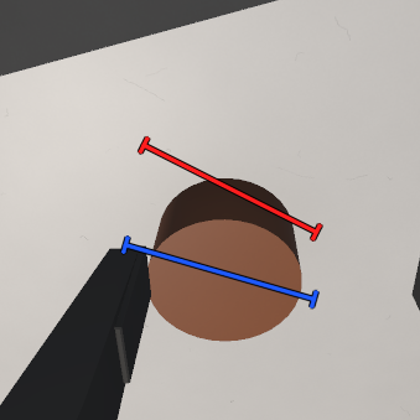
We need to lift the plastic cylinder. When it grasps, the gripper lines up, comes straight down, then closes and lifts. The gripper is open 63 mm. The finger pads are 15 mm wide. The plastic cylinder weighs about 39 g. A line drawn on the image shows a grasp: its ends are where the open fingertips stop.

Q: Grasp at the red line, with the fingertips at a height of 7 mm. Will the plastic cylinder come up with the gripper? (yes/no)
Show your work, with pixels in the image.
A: Open fingertips: (143, 145) and (316, 232)
Way in: clear.
The fingers overlap it by 17 mm from their tips.
They meet a corner or a slope.
That's too steep for friction to hold.
Answer: no
